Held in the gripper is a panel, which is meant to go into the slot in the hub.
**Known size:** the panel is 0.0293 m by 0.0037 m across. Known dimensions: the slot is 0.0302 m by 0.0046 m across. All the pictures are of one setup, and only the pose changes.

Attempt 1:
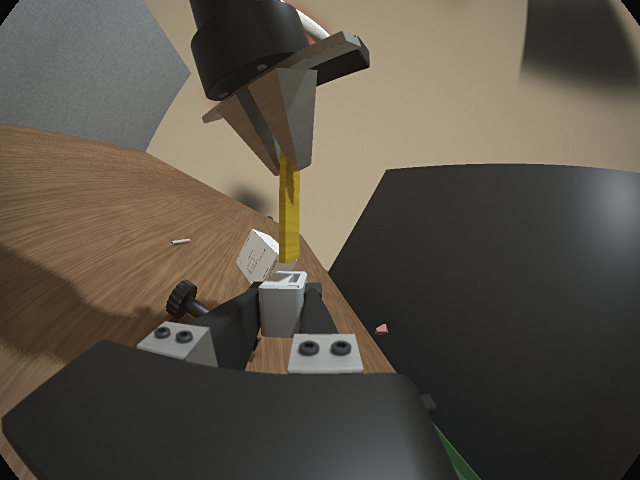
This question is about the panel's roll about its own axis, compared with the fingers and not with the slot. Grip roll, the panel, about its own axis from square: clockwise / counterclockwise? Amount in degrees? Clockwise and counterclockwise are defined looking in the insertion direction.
27° counterclockwise
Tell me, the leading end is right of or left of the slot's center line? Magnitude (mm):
2.7 mm left
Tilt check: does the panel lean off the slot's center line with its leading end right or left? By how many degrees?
0°
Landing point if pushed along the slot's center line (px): (290, 277)
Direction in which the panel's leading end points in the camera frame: [0.00, 1.00, 0.02]
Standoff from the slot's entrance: 10.1 mm

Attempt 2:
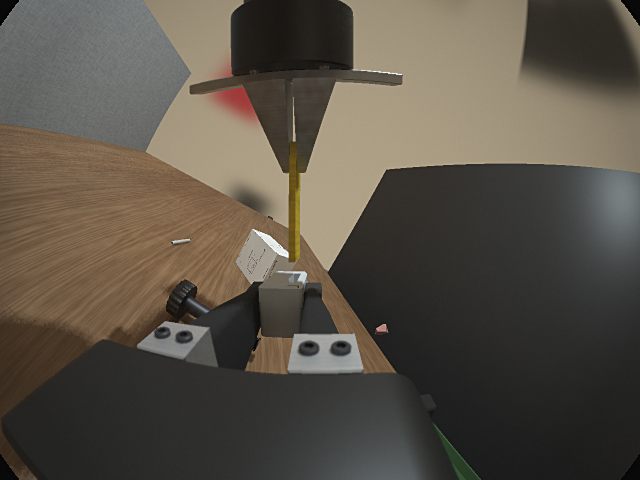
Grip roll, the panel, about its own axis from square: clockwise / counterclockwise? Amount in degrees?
1° counterclockwise
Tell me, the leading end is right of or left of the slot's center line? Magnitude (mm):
0.0 mm
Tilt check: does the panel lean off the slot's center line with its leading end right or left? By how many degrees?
0°
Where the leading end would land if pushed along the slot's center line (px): (294, 277)
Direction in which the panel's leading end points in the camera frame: [0.00, 1.00, 0.02]
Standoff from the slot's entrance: 10.7 mm
